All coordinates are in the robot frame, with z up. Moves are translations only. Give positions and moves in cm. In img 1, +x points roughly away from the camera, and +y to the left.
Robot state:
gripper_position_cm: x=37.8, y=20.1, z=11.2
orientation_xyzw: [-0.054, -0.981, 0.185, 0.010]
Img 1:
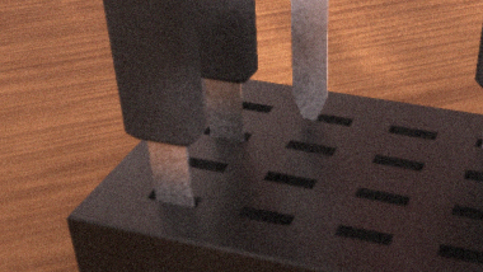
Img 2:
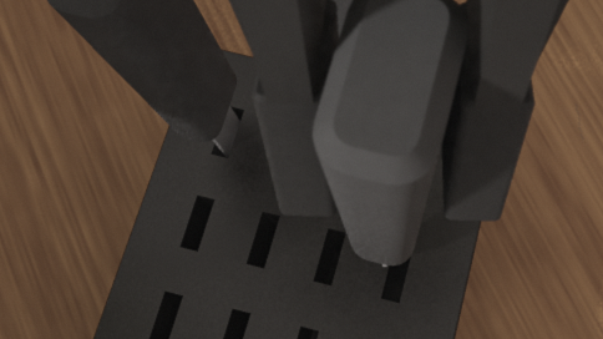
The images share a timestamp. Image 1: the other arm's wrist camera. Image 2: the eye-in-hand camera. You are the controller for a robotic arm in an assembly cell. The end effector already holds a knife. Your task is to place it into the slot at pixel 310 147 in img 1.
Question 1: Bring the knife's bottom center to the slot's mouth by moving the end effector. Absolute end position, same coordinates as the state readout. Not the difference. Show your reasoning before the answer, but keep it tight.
Now at x=37.8, y=20.1, z=11.2
Move by x=-1.6, y=0.0, z=-0.1
x: 37.8 - 1.6 = 36.2
y: 20.1 + 0.0 = 20.1
z: 11.2 - 0.1 = 11.1
So: x=36.2, y=20.1, z=11.1

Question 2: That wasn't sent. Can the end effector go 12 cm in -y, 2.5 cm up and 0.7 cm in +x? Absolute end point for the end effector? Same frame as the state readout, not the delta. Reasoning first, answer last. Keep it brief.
Now at x=37.8, y=20.1, z=11.2
Move by x=0.7, y=-12.0, z=2.5
x: 37.8 + 0.7 = 38.5
y: 20.1 - 12.0 = 8.1
z: 11.2 + 2.5 = 13.7
So: x=38.5, y=8.1, z=13.7
